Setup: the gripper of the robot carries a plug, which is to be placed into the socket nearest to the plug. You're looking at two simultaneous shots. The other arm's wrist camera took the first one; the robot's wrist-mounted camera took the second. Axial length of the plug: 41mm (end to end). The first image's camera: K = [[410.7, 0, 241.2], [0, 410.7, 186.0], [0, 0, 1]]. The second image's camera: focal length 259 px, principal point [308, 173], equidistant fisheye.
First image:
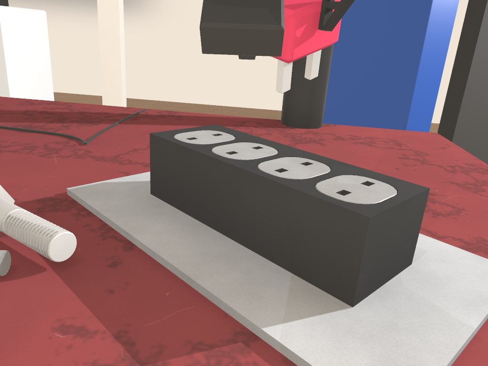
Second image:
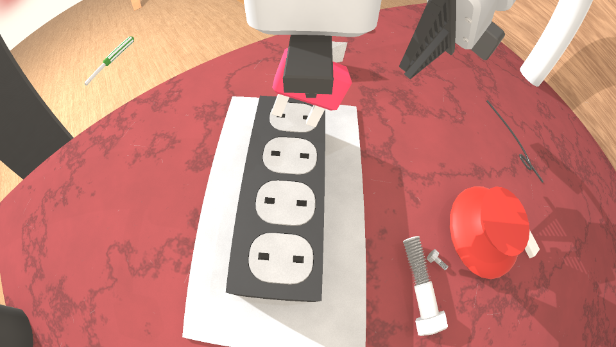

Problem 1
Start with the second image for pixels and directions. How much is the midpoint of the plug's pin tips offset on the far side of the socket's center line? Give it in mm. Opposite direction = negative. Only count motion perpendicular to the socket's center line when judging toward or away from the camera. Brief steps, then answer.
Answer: The second image: bottom at [293, 119], socket at [290, 154]
The first image: bottom at [297, 84], socket at [294, 167]
Let g be the gap along the axis, d the offset away from the second image's camera, and s the offset to the right in the second image
s ≈ 1.1 mm
In the second image it looks 21.5 mm out along the axis: 0.55 g + 0.83 d = 21.5
In the first image it looks 42.5 mm out along the axis: 0.96 g - 0.17 d - 0.24 s = 42.5
Solving: g = 44.0 mm, d = -3.2 mm
Answer: -3.2
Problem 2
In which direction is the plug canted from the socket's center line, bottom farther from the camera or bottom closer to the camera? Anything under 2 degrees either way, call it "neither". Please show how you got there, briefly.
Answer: Bottom at [293, 119]
10 mm back along its center line: [299, 106]
If it were straight, that would be at [294, 108]
The difference has a component of 2.4 px farther from the camera
At about 1.23 px/mm, that's 2.4 / 1.23 = 2.0 mm
Its tail end leans asin(2.0 / 10) = 12° that way, so its bottom points closer to the camera
Answer: closer
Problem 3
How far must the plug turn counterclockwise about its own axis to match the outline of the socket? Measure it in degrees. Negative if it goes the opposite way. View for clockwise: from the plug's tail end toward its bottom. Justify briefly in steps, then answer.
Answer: Across its bottom, its midline runs from [271, 112] to [315, 125]
Matched to the socket, that would run from [271, 112] to [315, 125]
So it's rolled about 0°
Answer: 0
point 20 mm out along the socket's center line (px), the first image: [298, 131]
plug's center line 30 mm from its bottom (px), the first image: [303, 24]
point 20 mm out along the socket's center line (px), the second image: [290, 138]
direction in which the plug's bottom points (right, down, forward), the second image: [-0.37, 0.62, 0.70]
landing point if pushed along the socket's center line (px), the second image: [291, 158]
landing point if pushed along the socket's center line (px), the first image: [288, 165]
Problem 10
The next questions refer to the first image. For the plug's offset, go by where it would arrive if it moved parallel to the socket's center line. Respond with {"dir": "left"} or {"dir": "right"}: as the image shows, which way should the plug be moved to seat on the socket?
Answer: {"dir": "right"}
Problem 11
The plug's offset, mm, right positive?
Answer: -3.4 mm
